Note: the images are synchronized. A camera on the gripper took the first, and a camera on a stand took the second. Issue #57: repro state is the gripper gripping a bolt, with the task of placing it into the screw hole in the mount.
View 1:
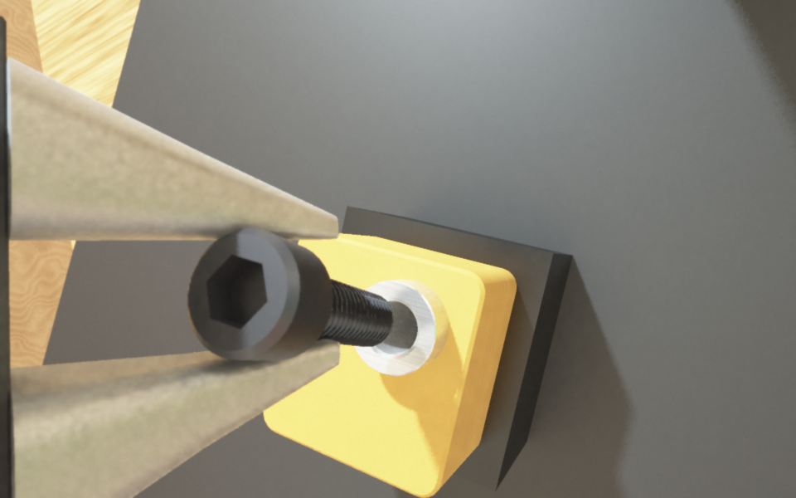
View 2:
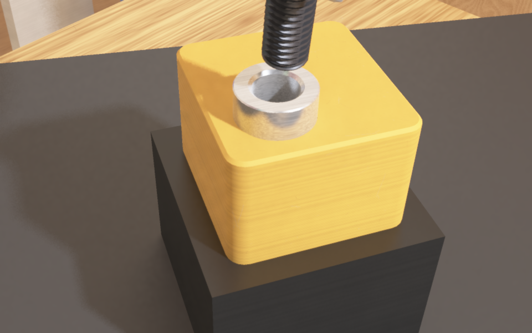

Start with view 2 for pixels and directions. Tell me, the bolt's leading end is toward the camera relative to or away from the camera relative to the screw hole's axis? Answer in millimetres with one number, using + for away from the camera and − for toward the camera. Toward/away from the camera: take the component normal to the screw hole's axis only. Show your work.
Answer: View 2: tip at (284, 55), screw hole at (276, 85)
View 1: tip at (370, 320), screw hole at (391, 328)
Let g be the gap along the axis, d the offset away from view 2's camera, and s the offset to the right in view 2
s ≈ 2.4 mm
In view 2 it looks 9.9 mm out along the axis: 0.82 g + 0.58 d = 9.9
In view 1 it looks -3.9 mm across the axis (down is positive): 0.62 d - 0.78 s = -3.9
Solving: g = 14.4 mm, d = -3.3 mm
=> -3.3

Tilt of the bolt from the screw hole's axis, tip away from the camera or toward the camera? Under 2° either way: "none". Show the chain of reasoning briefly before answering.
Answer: If it were straight, the bolt would be seen about 57° from end-on
It's seen about 47° from end-on
Its back end leans 57 - 47 = 10° toward the camera, so its tip points away from the camera
=> Away

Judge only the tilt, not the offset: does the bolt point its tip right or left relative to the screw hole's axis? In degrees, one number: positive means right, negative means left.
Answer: -3
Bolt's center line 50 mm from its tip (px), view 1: (278, 300)
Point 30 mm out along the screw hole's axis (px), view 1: (344, 340)
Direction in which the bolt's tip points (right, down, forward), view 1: [0.34, 0.20, 0.92]
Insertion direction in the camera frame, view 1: [0.41, 0.02, 0.91]
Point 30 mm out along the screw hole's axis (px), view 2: (279, 7)
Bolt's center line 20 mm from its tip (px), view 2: (290, 7)
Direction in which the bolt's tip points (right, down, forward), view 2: [-0.07, 0.61, 0.79]
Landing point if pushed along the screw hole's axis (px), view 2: (283, 91)
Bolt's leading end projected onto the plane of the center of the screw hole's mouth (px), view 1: (390, 315)
